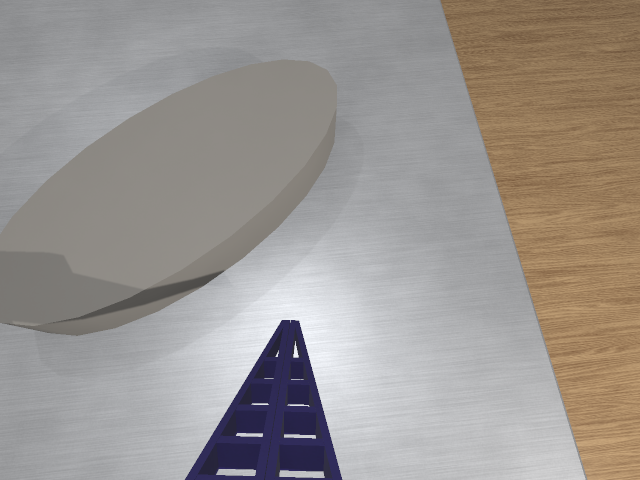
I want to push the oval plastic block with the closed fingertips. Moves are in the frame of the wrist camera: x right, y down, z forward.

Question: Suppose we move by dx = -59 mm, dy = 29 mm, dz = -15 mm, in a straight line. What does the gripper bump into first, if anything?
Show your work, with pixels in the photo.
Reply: Path of the gripper's tip: (290, 326) to (141, 407)
Height above the table: 26 mm to 29 mm
Nothing is in the way.
Answer: Nothing

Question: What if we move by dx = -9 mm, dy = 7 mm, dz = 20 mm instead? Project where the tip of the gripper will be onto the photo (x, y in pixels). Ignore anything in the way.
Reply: (274, 332)
